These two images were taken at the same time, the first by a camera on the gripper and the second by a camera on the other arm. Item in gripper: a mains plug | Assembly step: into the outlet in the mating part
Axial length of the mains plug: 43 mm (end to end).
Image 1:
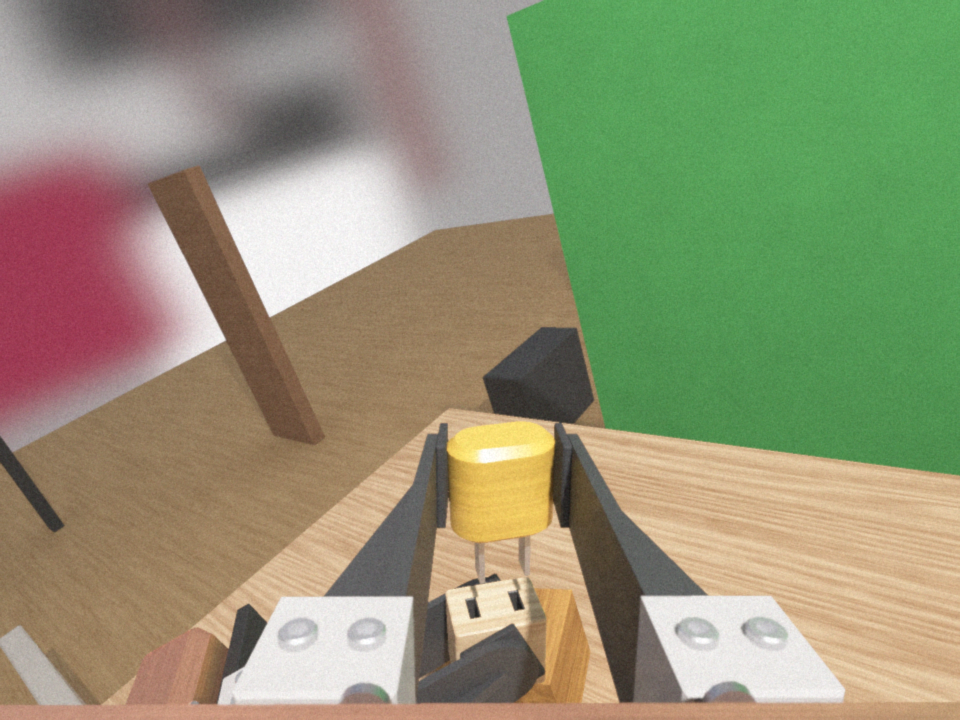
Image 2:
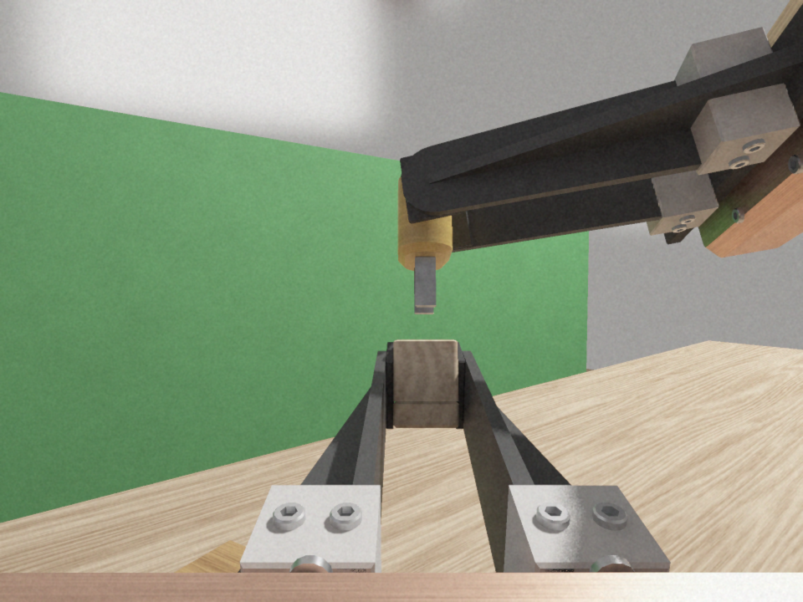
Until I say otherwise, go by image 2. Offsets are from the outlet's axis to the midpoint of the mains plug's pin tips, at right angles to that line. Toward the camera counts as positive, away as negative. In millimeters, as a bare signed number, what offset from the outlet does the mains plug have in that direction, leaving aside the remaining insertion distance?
-2
